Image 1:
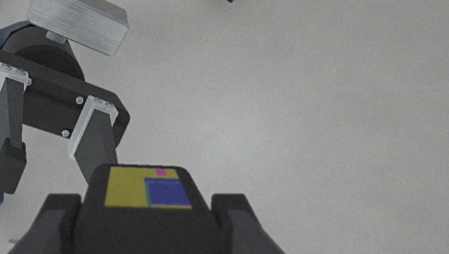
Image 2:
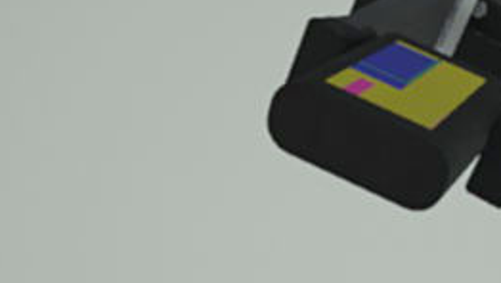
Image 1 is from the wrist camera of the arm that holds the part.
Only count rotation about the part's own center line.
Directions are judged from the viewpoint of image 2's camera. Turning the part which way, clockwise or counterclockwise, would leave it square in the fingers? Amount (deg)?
3° clockwise
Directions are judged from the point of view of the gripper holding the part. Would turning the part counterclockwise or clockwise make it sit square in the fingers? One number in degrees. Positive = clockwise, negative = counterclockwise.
-3
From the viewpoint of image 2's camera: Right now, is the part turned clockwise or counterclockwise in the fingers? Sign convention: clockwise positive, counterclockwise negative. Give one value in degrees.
-3
